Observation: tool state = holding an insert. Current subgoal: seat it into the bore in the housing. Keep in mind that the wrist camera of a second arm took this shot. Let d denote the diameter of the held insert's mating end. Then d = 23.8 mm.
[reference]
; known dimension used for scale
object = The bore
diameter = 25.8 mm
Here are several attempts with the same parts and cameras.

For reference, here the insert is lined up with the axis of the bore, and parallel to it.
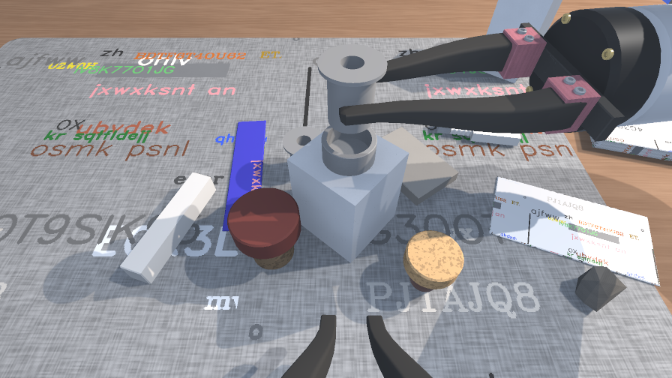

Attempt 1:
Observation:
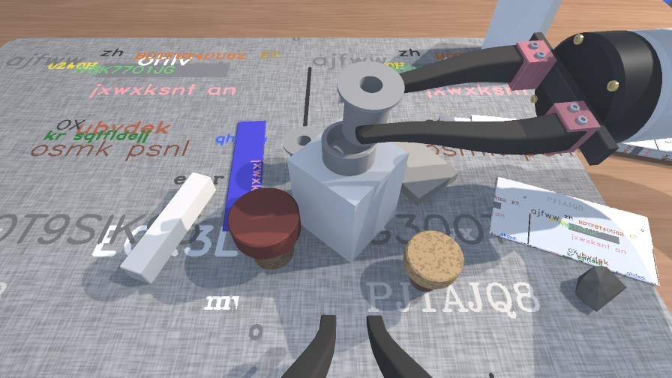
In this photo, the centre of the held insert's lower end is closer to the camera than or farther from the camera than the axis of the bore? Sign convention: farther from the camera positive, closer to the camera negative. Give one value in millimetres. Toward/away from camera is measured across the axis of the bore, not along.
2.1
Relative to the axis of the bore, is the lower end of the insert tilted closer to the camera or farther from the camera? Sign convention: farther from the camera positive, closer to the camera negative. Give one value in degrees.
9
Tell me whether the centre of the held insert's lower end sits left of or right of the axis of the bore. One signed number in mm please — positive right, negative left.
7.6
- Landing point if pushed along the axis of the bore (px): (362, 136)
